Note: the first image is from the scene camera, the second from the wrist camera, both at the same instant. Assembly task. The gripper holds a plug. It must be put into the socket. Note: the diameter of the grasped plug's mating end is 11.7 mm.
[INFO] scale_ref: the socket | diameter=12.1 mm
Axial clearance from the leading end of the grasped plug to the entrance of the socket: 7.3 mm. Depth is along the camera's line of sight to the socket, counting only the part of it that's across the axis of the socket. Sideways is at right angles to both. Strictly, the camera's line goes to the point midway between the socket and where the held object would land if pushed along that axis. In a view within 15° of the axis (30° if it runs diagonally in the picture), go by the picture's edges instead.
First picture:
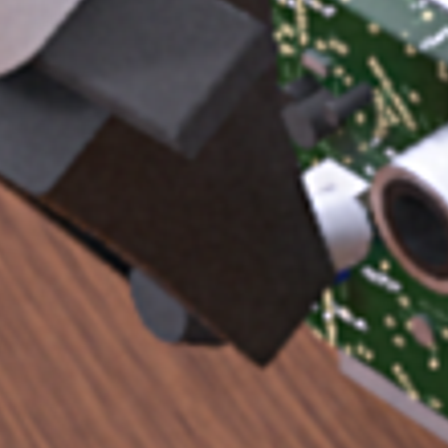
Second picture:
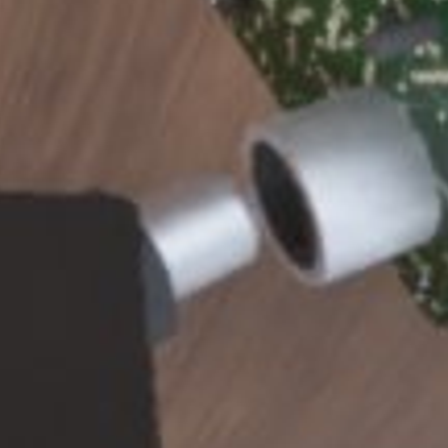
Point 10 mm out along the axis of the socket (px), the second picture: [204, 233]
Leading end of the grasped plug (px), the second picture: [237, 210]
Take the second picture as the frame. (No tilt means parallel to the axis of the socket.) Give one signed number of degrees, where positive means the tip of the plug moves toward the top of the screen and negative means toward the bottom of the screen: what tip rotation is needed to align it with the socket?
-8
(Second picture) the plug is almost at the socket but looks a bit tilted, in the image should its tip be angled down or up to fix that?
its tip should be angled down.
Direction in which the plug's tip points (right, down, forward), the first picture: [0.69, -0.30, 0.66]
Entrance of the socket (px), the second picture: [282, 206]
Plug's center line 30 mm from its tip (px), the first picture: [188, 289]
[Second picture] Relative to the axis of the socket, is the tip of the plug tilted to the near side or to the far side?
Far side
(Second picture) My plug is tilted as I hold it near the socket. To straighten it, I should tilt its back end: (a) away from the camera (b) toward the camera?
a
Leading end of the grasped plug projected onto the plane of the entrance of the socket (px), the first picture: [388, 196]
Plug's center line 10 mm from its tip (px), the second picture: [161, 248]
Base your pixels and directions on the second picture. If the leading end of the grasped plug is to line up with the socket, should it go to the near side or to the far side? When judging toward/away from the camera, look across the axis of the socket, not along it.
Far side
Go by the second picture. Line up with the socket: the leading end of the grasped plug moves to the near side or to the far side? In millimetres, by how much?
Far side, 7 mm
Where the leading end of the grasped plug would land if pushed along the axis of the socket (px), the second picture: [296, 189]
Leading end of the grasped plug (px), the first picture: [351, 220]
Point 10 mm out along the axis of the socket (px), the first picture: [371, 263]
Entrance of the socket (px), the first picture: [421, 229]
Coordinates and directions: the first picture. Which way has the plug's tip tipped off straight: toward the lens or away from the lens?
Away from the lens, by 6°.
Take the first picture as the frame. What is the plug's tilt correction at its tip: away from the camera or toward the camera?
The tip needs 6° toward the camera.
